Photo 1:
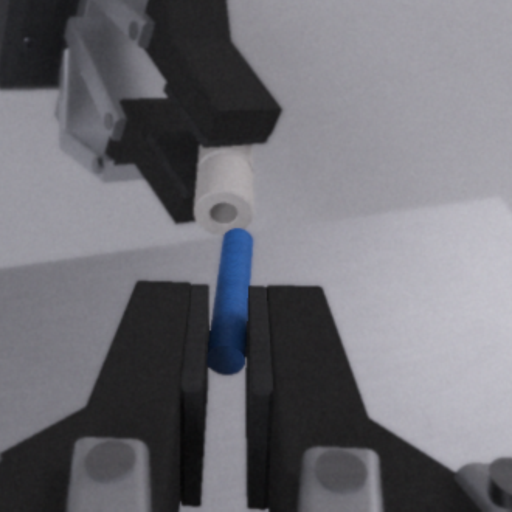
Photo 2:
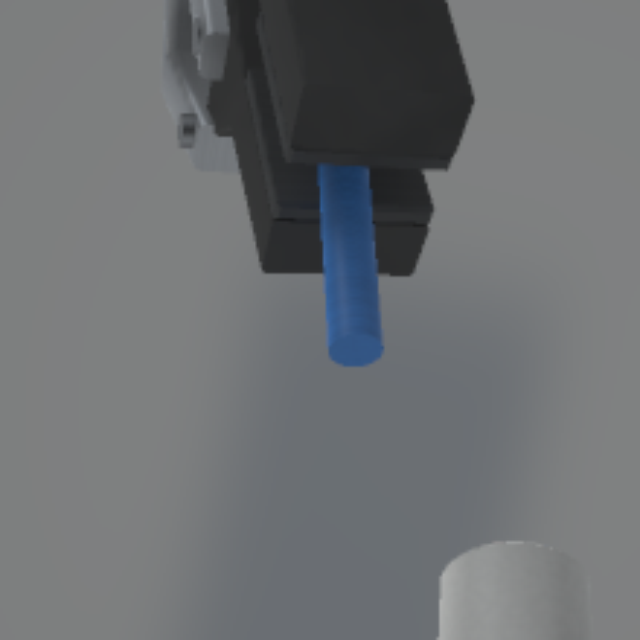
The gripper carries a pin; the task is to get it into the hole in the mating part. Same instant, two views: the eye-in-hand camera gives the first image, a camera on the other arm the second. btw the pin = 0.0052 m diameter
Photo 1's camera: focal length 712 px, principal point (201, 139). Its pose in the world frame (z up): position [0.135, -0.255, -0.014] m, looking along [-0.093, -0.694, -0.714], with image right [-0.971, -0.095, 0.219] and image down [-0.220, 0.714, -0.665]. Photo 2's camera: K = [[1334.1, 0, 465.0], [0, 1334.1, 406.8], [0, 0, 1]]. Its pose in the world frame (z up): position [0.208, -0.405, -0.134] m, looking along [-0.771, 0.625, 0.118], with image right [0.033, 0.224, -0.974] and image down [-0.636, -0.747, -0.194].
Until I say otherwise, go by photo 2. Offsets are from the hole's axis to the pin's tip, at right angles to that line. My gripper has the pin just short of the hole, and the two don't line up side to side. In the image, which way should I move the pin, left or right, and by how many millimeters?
Right, 14.9 mm
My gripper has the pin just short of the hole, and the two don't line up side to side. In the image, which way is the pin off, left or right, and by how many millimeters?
Left, 14.9 mm
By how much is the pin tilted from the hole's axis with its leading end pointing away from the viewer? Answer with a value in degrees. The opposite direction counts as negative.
5.0
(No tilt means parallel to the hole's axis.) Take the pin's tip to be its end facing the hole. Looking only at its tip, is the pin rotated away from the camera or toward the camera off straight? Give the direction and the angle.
Away from the camera, 5.0°
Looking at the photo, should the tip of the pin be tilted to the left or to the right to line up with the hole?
To the left.
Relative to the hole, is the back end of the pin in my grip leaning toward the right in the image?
No
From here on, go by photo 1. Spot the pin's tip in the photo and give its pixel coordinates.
(237, 241)
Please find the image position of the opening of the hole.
(223, 214)
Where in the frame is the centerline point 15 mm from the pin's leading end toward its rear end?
(231, 298)
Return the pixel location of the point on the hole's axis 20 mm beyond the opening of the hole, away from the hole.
(221, 285)
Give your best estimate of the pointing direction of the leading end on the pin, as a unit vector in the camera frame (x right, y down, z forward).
[0.10, -0.44, 0.89]
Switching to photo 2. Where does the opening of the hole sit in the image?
(515, 580)
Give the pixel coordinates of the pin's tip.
(355, 350)
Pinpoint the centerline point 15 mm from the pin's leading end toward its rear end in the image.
(347, 230)
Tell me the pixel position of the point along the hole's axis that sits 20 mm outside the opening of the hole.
(514, 394)
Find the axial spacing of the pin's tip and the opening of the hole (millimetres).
24.0
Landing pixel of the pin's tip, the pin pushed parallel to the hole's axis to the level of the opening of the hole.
(334, 568)
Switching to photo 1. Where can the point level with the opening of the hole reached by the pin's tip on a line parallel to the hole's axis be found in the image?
(238, 156)
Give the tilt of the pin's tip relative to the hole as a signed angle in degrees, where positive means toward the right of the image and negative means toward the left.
+3.2°
